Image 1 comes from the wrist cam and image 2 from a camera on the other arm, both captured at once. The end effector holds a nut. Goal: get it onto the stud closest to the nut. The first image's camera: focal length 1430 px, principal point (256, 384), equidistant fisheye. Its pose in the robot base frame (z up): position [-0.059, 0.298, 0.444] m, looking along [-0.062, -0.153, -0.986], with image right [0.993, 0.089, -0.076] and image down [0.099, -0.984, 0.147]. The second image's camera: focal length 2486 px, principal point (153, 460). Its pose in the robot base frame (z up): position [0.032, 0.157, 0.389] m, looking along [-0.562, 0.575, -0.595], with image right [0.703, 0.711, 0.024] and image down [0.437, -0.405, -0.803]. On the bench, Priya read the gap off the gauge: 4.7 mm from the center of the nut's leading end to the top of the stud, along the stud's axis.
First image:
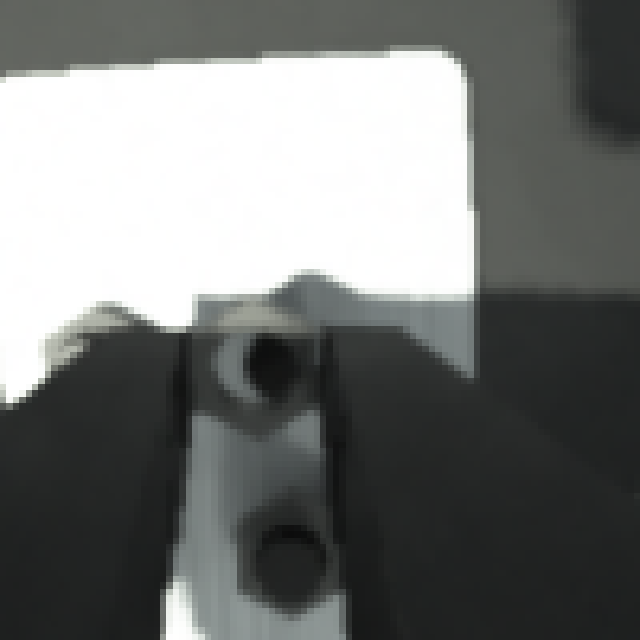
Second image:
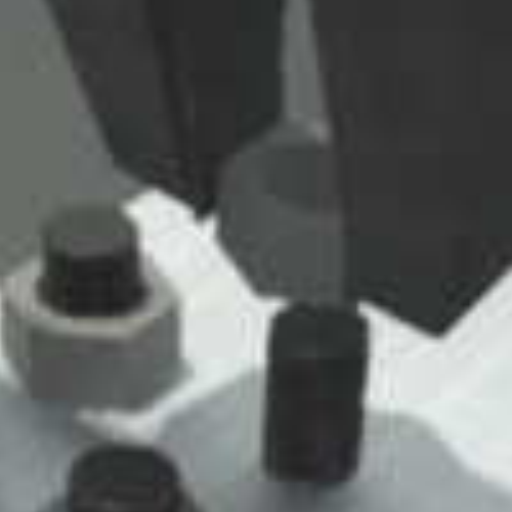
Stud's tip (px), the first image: (277, 366)
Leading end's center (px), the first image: (255, 359)
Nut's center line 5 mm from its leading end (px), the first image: (255, 368)
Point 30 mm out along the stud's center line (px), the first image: (257, 412)
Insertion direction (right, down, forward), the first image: [0.08, -0.15, 0.99]
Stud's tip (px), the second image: (320, 324)
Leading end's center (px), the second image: (313, 253)
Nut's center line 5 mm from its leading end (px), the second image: (319, 197)
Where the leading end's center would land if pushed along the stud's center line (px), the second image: (309, 307)
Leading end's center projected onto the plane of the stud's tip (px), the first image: (259, 354)
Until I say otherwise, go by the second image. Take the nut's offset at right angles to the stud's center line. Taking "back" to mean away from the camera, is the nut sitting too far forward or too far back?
too far back
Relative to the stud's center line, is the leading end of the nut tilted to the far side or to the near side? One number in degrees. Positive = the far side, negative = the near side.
5
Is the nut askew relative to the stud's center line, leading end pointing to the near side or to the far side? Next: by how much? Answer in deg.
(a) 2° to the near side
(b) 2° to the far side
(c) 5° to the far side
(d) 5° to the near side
c
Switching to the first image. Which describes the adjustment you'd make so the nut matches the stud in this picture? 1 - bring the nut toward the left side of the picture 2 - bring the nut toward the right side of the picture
2
